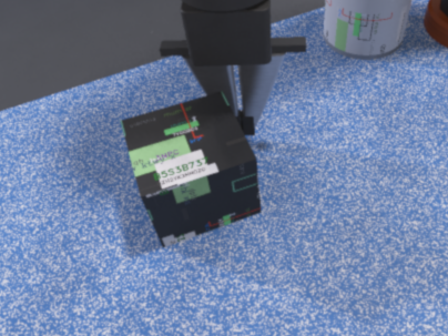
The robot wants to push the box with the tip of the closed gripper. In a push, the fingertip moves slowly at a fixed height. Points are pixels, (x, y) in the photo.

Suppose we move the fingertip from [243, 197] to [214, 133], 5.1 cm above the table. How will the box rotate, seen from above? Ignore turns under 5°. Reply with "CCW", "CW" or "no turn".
CCW
